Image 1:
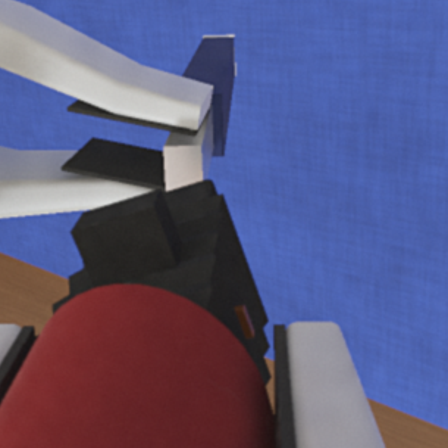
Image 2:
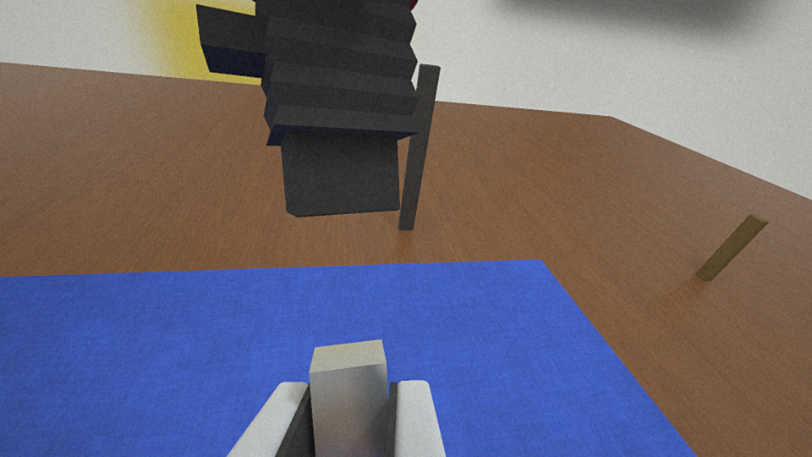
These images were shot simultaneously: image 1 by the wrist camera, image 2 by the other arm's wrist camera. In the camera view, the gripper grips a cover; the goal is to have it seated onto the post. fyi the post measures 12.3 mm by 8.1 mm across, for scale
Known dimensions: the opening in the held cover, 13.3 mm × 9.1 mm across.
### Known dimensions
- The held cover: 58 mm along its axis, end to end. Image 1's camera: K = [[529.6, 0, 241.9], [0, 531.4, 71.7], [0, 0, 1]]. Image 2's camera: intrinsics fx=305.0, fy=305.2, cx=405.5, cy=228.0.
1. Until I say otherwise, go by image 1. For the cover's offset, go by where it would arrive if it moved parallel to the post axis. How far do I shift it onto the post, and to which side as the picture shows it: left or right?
4.4 mm to the left
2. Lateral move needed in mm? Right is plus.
-4.4 mm
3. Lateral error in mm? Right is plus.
4.4 mm
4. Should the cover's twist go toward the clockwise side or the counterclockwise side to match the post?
clockwise
